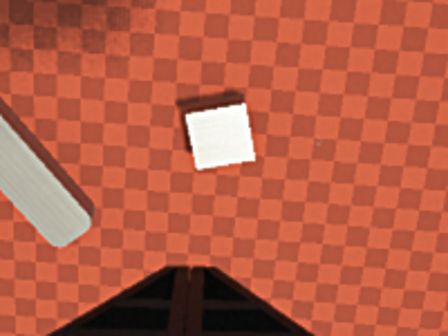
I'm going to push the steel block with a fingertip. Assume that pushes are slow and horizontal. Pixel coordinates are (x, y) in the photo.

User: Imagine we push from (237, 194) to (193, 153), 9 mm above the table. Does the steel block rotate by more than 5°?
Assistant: Yes
